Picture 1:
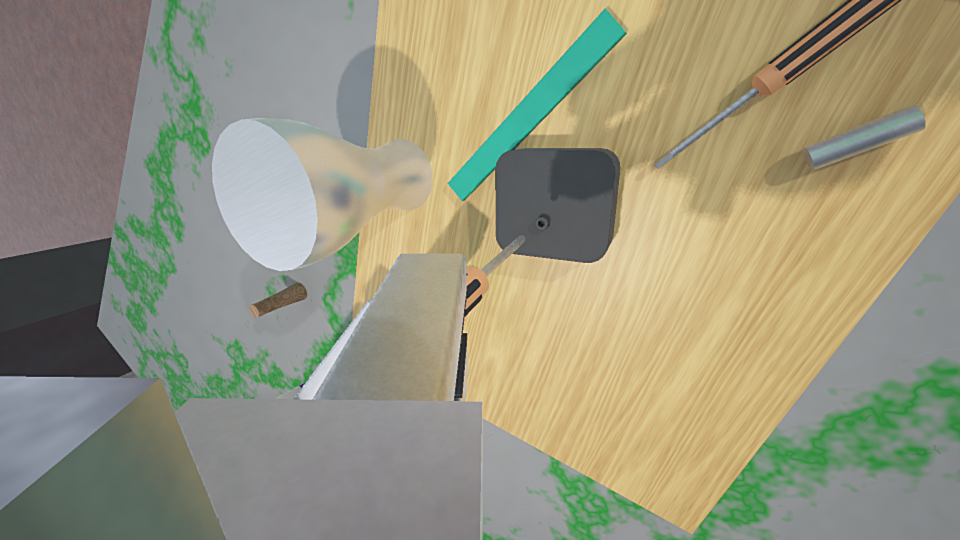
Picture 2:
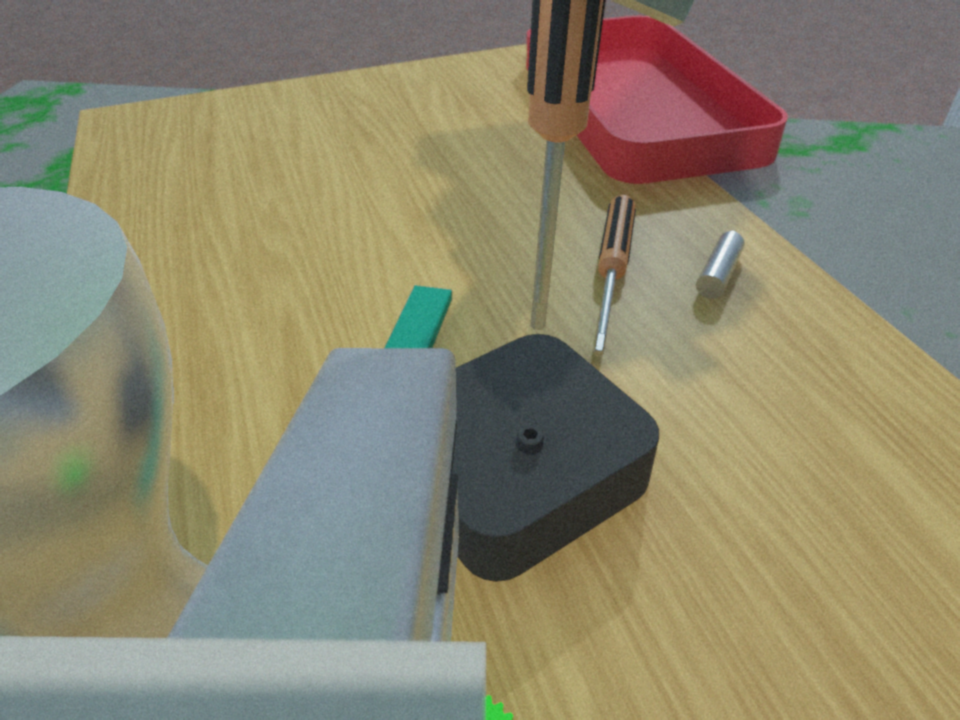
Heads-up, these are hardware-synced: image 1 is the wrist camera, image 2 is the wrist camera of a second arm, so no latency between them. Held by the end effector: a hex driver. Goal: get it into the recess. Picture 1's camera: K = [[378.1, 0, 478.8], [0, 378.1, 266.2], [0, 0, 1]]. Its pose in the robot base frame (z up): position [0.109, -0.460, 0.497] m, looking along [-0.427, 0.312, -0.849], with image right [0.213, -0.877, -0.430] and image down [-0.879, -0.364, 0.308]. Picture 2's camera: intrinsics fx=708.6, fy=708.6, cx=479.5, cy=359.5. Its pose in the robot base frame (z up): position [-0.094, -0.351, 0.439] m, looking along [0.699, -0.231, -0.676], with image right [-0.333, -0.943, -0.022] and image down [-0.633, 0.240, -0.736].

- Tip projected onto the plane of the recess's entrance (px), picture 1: [544, 222]
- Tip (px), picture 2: [537, 326]

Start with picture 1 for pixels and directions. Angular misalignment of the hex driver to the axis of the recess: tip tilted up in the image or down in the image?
Up

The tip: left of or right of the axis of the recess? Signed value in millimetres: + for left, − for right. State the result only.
-2.1
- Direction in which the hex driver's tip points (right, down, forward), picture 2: [-0.01, 0.71, 0.70]

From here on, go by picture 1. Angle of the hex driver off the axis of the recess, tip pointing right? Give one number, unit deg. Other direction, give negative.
-1
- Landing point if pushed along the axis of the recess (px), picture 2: [533, 428]
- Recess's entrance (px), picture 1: [541, 223]

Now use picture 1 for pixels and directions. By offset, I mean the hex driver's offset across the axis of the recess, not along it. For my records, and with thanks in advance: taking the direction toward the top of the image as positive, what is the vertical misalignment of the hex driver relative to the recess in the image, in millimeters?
+1.3 mm
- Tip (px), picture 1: [522, 238]
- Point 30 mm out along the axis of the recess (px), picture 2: [533, 363]
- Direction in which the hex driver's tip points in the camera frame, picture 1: [0.42, -0.35, 0.84]
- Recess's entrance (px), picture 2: [530, 433]
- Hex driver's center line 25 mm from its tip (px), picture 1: [505, 254]
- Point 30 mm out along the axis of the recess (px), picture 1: [525, 235]

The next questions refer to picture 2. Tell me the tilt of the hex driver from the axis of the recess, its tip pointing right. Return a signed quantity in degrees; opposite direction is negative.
-2
